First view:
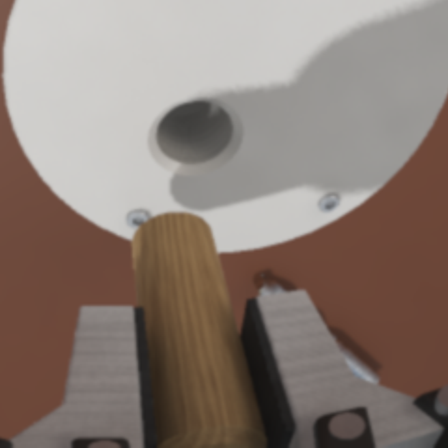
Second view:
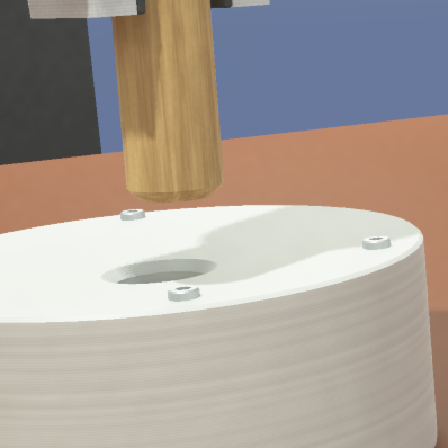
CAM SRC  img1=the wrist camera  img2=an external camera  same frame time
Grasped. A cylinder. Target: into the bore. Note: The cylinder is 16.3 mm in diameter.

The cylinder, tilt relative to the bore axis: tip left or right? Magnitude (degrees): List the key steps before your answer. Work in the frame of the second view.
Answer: Tip at (176, 197)
30 mm back along its center line: (161, 18)
If it were straight, that would be at (158, 18)
The difference has a component of 3.3 px right
At about 6.12 px/mm, that's 3.3 / 6.12 = 0.5 mm
Its back end leans asin(0.5 / 30) = 1° that way, so its tip points left
Final answer: left, 1 degree
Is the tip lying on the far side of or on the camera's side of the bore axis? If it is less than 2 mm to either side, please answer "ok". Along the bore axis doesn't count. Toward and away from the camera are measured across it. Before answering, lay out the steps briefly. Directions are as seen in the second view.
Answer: The second view: tip at (176, 197), bore at (159, 270)
The first view: tip at (171, 234), bore at (195, 137)
Let g be the gap along the axis, d the offset away from the second view's camera, and s the offset to the right in the second view
s ≈ 4.2 mm
In the second view it looks 12.2 mm out along the axis: 0.98 g + 0.19 d = 12.2
In the first view it looks -9.4 mm across the axis (right is positive): 0.77 d + 0.63 s = -9.4
Solving: g = 15.5 mm, d = -15.6 mm
Final answer: camera's side
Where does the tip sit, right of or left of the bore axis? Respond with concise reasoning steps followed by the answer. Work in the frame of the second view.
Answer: Tip at (176, 197), bore at (159, 270)
Gap along the axis ≈ 15.5 mm
Pushed straight in, it lands at (185, 285)
Its miss has a component of 24.5 px right
Scale that way ≈ 5.79 px/mm
Offset = 24.5 / 5.79 = 4.2 mm
Final answer: right
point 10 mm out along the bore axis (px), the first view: (202, 162)
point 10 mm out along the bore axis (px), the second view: (153, 216)
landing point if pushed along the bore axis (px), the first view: (165, 192)
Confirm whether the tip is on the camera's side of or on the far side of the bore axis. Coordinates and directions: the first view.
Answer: far side
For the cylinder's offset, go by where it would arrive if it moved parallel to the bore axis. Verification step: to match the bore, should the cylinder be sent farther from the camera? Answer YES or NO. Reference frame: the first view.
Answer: NO
